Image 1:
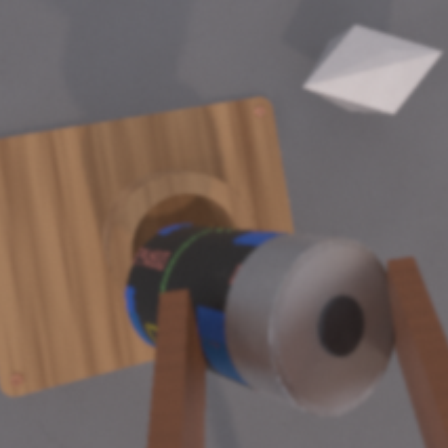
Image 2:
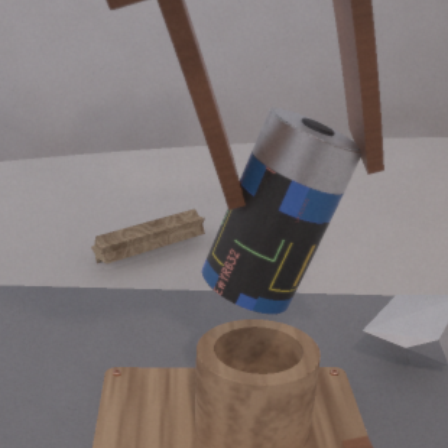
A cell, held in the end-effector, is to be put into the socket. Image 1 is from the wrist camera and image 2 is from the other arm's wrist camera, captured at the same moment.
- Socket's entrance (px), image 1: (186, 248)
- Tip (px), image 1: (182, 287)
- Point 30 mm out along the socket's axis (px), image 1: (205, 264)
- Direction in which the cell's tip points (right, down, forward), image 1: [-0.59, 0.11, 0.80]
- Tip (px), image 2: (245, 287)
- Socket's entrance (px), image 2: (258, 349)
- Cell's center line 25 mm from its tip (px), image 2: (273, 225)
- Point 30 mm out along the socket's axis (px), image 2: (263, 276)
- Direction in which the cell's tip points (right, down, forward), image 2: [-0.33, 0.83, 0.45]
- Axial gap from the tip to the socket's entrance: 28.2 mm
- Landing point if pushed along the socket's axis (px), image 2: (241, 356)
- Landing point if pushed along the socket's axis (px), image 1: (167, 269)

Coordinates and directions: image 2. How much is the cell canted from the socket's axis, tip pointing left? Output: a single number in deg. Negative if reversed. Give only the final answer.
20

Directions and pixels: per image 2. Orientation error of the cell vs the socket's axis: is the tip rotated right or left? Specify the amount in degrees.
20° left

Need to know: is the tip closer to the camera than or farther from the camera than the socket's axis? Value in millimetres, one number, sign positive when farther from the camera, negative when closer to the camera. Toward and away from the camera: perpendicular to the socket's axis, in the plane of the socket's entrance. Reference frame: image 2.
-5.6

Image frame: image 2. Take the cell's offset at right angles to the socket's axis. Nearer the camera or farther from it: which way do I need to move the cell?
Farther from it.
